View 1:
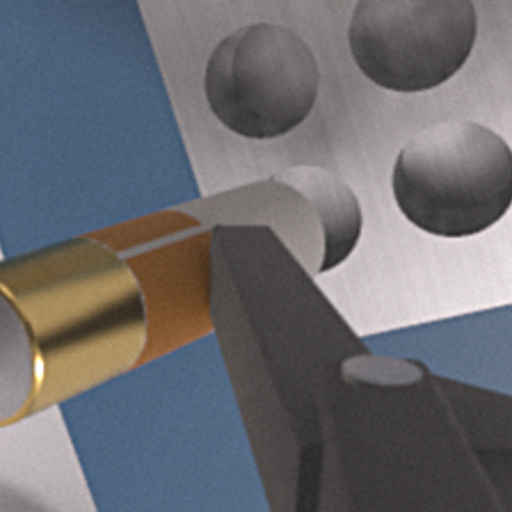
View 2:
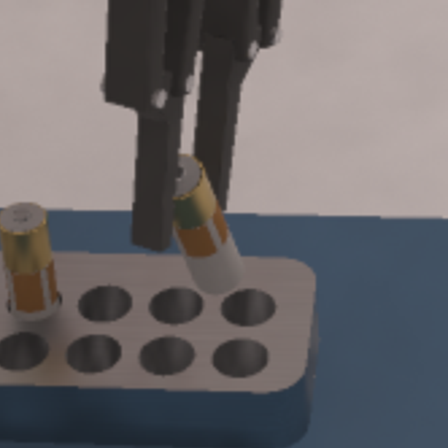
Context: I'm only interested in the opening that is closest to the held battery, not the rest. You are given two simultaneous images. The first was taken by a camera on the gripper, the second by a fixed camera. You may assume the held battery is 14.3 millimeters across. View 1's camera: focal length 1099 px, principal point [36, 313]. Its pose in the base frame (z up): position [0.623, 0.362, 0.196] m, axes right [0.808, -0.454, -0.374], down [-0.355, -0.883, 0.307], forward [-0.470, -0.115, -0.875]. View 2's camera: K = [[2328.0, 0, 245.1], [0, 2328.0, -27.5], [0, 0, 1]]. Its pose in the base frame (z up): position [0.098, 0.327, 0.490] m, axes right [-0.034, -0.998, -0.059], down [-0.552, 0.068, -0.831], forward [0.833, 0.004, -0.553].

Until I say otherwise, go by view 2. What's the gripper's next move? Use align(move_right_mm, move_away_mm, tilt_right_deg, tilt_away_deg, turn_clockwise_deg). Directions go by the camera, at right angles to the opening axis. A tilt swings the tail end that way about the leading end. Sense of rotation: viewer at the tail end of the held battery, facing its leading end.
align(4.0, -2.9, 10, 17, 0)
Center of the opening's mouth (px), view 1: [304, 221]
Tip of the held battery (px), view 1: [272, 238]
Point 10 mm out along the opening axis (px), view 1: [292, 238]
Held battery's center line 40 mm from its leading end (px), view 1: [52, 322]
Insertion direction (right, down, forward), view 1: [0.37, -0.31, 0.88]
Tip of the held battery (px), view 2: [218, 273]
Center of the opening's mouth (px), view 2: [240, 358]
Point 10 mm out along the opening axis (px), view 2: [238, 331]
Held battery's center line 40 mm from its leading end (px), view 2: [185, 196]
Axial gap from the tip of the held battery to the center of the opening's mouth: 29 mm
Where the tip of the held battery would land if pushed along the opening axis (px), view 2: [225, 352]
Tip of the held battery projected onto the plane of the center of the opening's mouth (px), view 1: [310, 188]

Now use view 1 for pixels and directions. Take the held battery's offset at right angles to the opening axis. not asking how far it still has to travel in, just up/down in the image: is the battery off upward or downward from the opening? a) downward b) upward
b

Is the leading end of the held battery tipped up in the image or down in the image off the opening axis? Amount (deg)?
0°
